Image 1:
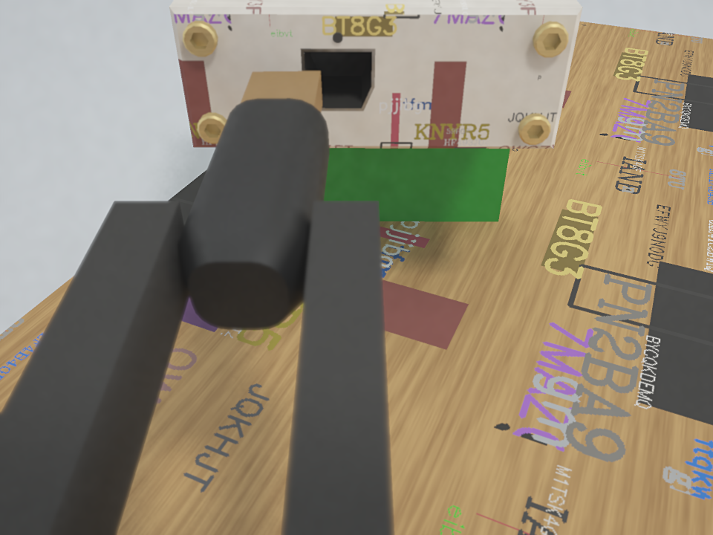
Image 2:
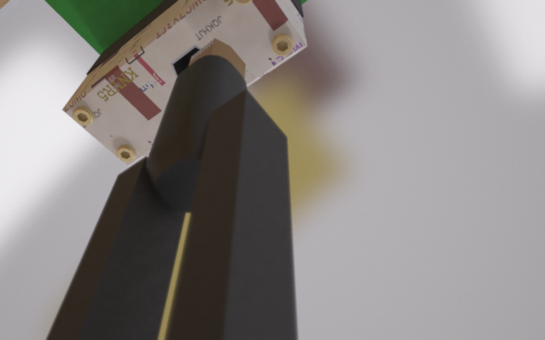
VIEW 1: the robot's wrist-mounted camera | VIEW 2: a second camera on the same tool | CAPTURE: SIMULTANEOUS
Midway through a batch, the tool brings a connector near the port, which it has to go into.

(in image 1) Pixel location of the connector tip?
(289, 99)
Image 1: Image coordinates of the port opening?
(338, 80)
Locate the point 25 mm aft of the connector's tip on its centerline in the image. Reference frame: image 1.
(272, 163)
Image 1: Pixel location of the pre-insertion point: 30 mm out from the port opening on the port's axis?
(333, 152)
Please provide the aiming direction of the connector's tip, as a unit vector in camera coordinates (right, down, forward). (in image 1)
[0.03, -0.62, 0.78]
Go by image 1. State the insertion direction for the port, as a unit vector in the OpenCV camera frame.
[0.01, -0.62, 0.78]
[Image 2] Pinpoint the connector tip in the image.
(216, 62)
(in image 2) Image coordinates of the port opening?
(196, 70)
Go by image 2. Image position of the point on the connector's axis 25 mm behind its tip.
(208, 102)
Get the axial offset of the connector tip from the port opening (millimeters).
7
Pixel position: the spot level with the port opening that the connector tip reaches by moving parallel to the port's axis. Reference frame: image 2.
(218, 51)
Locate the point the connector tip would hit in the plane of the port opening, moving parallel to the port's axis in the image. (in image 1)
(292, 83)
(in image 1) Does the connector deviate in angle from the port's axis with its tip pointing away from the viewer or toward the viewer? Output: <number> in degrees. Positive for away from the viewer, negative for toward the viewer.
-1
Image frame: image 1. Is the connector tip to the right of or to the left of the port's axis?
Left
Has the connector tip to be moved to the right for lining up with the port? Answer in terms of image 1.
Yes
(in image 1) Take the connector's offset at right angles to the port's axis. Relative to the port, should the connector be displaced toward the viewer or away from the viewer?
Toward the viewer
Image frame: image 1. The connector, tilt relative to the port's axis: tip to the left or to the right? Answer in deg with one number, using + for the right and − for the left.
1
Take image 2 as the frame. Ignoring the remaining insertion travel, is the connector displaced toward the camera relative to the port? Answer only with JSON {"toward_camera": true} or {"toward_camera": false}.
{"toward_camera": true}
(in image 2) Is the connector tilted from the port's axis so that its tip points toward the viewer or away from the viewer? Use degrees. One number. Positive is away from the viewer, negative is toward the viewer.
1
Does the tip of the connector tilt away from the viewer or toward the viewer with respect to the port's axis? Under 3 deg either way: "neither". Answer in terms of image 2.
neither
